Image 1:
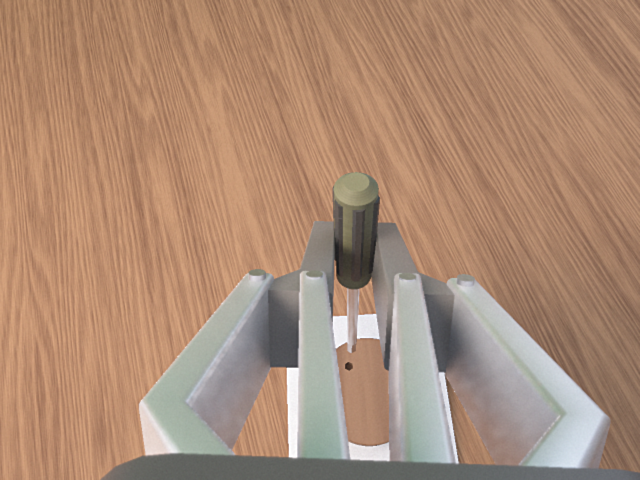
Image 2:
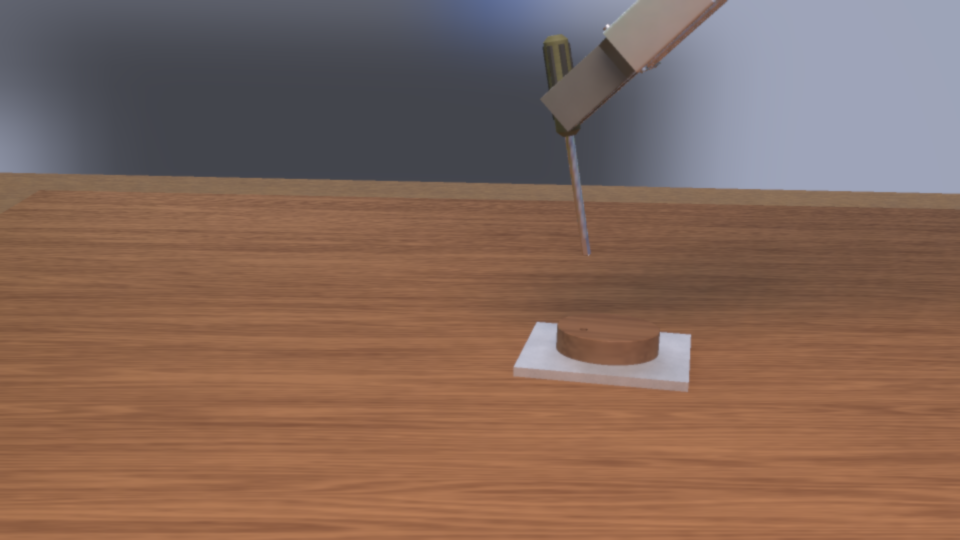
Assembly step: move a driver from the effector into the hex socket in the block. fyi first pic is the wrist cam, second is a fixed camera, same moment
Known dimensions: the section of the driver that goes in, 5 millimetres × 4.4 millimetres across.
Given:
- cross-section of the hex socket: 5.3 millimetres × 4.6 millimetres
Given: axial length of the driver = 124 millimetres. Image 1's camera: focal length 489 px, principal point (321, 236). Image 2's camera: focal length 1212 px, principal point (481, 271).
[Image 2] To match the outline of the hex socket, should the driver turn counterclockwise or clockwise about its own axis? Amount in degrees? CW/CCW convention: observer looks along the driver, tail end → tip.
Counterclockwise, 5°
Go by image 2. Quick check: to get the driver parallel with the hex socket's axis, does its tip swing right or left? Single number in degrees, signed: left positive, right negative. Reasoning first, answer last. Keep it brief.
Tip at (586, 254)
50 mm back along its center line: (573, 168)
If it were straight, that would be at (591, 167)
The difference has a component of 17.5 px left
At about 1.8 px/mm, that's 17.5 / 1.8 = 9.7 mm
Its tail end leans asin(9.7 / 50) = 11° that way, so its tip points right
Final answer: +11
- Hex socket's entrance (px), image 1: (348, 366)
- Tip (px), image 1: (351, 348)
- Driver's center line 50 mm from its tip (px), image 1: (352, 300)
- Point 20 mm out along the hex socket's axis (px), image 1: (350, 359)
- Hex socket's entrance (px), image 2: (583, 329)
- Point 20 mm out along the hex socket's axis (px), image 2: (585, 295)
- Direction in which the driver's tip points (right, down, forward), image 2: [0.16, 0.97, 0.20]
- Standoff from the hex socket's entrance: 43.9 mm
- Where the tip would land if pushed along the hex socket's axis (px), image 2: (582, 329)
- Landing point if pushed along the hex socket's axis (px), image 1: (348, 364)
